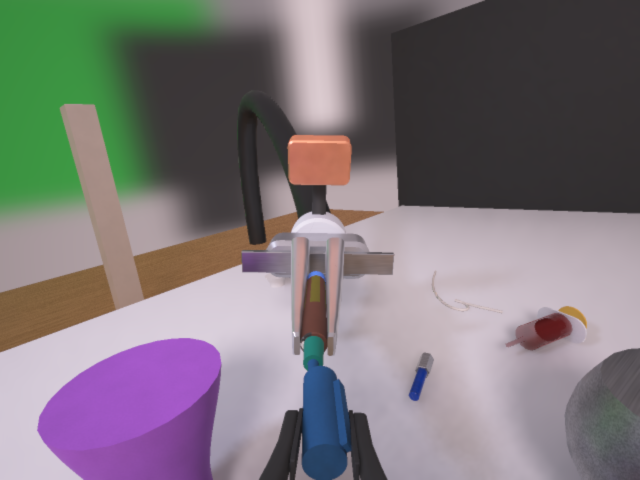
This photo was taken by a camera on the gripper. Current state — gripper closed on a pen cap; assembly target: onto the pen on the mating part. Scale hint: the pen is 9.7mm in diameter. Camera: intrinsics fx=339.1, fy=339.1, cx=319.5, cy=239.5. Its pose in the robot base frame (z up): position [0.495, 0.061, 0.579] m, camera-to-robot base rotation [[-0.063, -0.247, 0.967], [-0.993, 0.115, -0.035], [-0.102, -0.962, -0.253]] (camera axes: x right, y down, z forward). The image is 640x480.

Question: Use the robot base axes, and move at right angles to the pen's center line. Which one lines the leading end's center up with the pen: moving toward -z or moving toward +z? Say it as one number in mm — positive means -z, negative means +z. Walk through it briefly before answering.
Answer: Move to the right ≈ -3.1 mm, along [-0.06, -0.99, -0.12]
Move away from the viewer ≈ -0.3 mm, along [0.01, 0.12, -0.99]
z: -3.1 × -0.12 + -0.3 × -0.99 = 0.7 mm
So: -0.7
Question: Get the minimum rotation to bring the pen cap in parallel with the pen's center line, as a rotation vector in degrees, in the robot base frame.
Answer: [0, 0, -2]
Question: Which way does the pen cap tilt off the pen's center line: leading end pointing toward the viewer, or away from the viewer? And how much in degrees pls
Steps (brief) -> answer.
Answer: Leading end at (320, 380)
30 mm back along its center line: (323, 442)
If it were straight, that would be at (320, 442)
The difference has a component of 0.1 px toward the viewer
At about 2.58 px/mm, that's 0.1 / 2.58 = 0.0 mm
Its back end leans asin(0.0 / 30) = 0° that way
So: 0°
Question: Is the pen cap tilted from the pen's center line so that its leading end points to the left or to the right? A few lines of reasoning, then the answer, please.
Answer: Leading end at (320, 380)
30 mm back along its center line: (323, 442)
If it were straight, that would be at (320, 442)
The difference has a component of 3.4 px to the right
At about 3.17 px/mm, that's 3.4 / 3.17 = 1.1 mm
Its back end leans asin(1.1 / 30) = 2° that way, so its leading end points to the left
So: left
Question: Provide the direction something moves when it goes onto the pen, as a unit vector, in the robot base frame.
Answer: [1.00, -0.07, 0.00]
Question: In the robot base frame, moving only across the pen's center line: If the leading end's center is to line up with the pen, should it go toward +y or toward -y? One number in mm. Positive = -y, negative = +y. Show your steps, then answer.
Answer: Move to the right ≈ -3.1 mm, along [-0.06, -0.99, -0.12]
Move away from the viewer ≈ -0.3 mm, along [0.01, 0.12, -0.99]
y: -3.1 × -0.99 + -0.3 × 0.12 = 3.0 mm
So: -3.0
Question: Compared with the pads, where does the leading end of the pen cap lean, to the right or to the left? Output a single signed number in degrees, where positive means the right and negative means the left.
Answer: -4
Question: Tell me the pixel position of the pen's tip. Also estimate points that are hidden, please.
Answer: (312, 378)
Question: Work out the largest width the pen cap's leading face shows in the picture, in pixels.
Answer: 34 px
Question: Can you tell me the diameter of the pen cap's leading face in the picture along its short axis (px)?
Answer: 29 px
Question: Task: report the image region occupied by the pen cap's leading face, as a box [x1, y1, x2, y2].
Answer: [303, 365, 337, 394]
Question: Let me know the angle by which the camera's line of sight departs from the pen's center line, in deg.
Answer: 37°
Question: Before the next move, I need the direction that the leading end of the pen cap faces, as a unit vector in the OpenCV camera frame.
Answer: [-0.03, -0.25, 0.97]
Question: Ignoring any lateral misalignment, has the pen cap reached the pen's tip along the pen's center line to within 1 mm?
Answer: yes
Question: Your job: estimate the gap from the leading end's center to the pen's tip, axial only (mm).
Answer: 0.4 mm
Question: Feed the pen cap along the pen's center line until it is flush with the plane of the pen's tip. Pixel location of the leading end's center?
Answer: (320, 379)
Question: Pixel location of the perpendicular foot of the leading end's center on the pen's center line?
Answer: (312, 379)
